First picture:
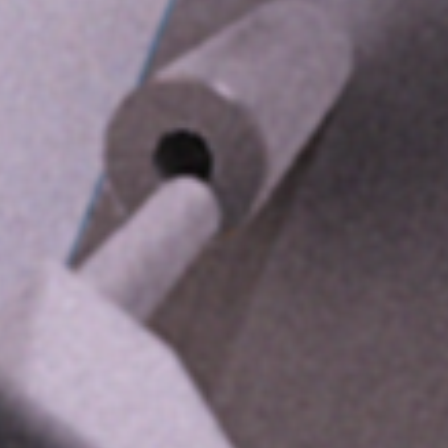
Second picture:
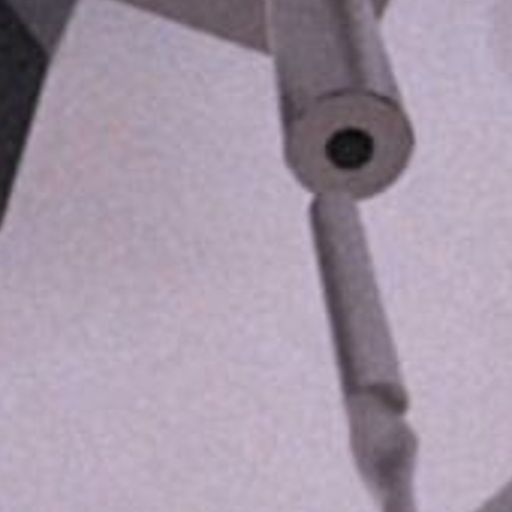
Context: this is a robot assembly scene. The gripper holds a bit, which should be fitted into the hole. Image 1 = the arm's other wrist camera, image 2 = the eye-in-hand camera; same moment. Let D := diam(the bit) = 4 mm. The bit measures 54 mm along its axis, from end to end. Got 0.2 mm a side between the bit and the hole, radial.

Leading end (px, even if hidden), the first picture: x=188, y=210
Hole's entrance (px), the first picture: x=182, y=161
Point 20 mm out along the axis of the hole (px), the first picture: x=106, y=235
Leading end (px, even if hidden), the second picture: x=332, y=209
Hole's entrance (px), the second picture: x=350, y=149
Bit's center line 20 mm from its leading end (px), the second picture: x=368, y=369
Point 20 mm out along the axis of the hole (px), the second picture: x=380, y=281
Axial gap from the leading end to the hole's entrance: 10.8 mm
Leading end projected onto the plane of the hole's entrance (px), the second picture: x=320, y=144
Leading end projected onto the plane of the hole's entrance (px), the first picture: x=221, y=173
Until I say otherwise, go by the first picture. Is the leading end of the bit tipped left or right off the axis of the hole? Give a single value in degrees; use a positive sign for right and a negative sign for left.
1
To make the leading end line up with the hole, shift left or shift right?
Left
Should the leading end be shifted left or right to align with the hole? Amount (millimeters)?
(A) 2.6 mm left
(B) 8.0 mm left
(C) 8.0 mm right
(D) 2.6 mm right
A
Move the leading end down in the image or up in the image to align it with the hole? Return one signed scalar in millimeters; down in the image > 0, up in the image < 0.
-0.6
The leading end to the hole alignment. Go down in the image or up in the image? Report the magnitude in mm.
0.6 mm up
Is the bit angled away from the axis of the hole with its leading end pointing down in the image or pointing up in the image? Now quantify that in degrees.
1 deg up
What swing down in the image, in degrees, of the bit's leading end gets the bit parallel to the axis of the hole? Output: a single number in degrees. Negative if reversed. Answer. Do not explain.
1
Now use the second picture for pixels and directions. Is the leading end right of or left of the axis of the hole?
Left
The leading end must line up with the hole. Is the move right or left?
Right
